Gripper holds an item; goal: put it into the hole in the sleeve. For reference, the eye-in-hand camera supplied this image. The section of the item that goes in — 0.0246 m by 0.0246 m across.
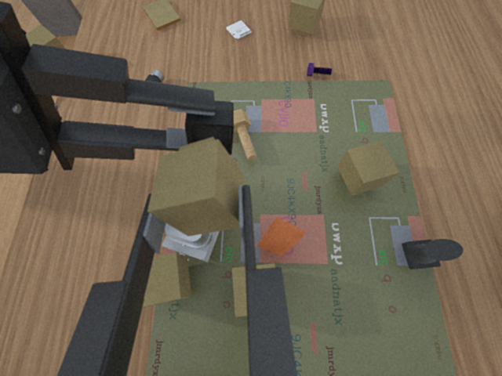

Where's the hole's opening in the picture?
(210, 140)

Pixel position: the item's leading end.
(205, 153)

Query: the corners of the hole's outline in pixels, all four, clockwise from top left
(187, 125), (231, 127), (229, 153), (191, 152)

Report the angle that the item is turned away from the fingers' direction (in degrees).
12 deg

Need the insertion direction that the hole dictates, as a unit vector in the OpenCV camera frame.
[-0.04, -0.86, 0.51]

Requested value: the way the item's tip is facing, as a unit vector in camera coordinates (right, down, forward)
[-0.02, -0.85, 0.53]

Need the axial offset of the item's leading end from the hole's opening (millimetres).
12 mm

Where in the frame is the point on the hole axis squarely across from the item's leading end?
(209, 154)

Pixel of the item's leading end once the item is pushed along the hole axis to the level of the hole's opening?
(206, 139)

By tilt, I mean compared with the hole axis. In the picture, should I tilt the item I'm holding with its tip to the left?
Yes

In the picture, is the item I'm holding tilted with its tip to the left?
No

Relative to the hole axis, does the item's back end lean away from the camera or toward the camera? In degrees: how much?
Toward, 2 deg

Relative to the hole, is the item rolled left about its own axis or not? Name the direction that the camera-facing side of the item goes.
Yes

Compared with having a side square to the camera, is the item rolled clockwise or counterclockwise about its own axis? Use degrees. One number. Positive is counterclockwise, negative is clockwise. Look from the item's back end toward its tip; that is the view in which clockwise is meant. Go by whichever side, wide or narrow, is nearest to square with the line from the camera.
33

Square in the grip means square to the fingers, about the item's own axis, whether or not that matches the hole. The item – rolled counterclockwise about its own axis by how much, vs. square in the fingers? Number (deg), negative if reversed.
17

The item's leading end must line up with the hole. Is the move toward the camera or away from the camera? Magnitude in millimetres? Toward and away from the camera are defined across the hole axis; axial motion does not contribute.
Away, 1 mm
